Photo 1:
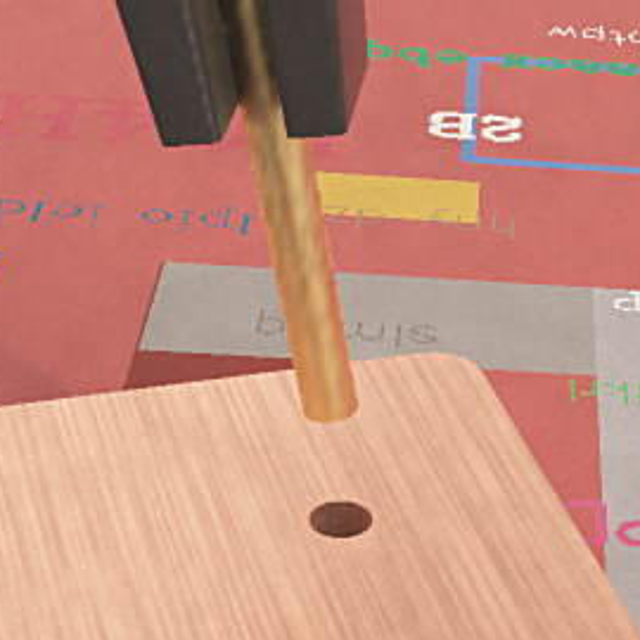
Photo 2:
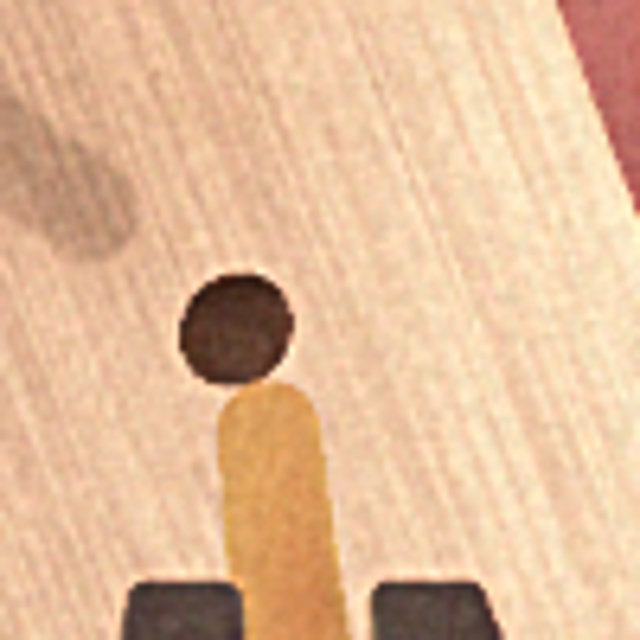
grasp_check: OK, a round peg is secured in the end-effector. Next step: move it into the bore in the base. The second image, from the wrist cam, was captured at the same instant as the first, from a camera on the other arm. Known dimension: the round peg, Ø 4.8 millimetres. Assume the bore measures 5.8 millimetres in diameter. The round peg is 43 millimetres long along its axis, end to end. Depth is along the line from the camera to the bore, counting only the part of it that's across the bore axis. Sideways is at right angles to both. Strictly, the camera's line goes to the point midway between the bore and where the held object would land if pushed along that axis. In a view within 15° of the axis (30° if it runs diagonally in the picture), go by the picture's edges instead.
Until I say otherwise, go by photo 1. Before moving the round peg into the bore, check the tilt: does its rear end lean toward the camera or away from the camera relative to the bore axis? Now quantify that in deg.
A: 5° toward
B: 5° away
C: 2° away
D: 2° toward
B

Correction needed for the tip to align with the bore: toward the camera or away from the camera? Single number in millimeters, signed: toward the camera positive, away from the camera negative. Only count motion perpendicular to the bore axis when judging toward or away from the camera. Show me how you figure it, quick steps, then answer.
Photo 1: tip at (330, 409), bore at (340, 519)
Photo 2: tip at (268, 433), bore at (236, 330)
Let g be the gap along the axis, d the offset away from photo 1's camera, and s the offset to the right in photo 1
s ≈ -0.5 mm
In photo 1 it looks 9.4 mm out along the axis: 0.81 g + 0.58 d = 9.4
In photo 2 it looks 4.5 mm out along the axis: 0.49 g - 0.85 d + 0.2 s = 4.5
Solving: g = 11.0 mm, d = 0.9 mm
Answer: 0.9

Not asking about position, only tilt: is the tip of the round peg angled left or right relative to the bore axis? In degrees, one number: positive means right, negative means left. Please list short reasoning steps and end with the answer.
Tip at (330, 409)
30 mm back along its center line: (260, 50)
If it were straight, that would be at (317, 59)
The difference has a component of 56.5 px left
At about 13.54 px/mm, that's 56.5 / 13.54 = 4.2 mm
Its rear end leans asin(4.2 / 30) = 8° that way, so its tip points right
Answer: 8
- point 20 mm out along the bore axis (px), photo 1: (333, 320)
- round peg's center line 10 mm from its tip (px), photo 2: (280, 545)
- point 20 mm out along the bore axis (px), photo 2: (324, 563)
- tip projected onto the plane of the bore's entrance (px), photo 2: (224, 313)
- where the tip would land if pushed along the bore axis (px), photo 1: (335, 513)
